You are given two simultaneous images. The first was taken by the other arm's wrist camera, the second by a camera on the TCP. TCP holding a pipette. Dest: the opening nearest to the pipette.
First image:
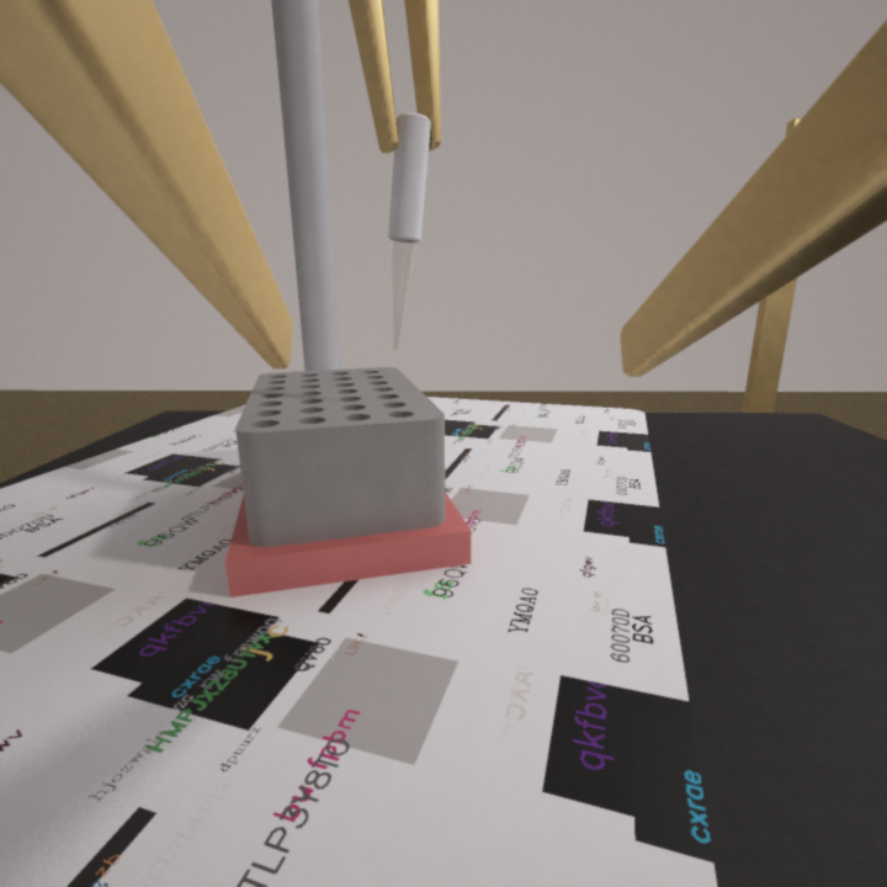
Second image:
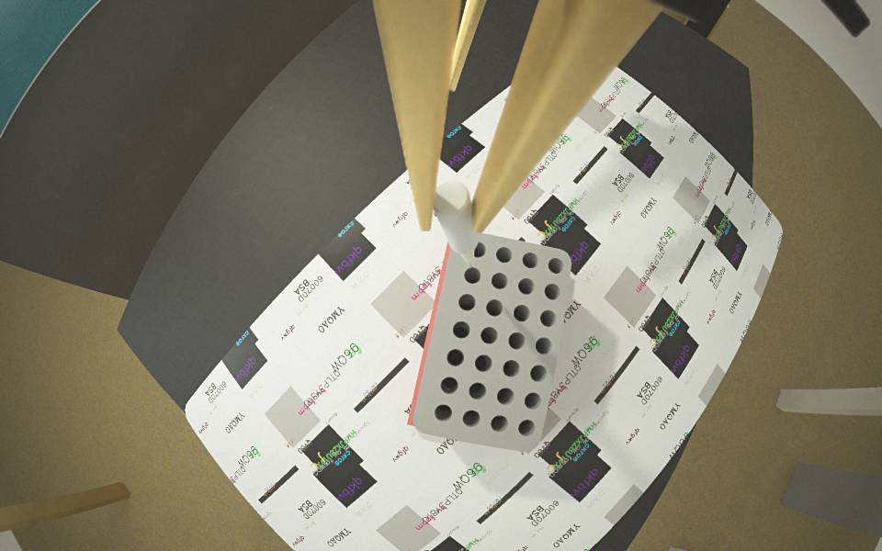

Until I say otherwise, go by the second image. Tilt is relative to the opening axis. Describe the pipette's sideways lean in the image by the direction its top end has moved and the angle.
Left, 7°
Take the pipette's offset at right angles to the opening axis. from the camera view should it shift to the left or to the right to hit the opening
to the right
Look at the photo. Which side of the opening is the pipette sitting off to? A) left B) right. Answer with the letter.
A
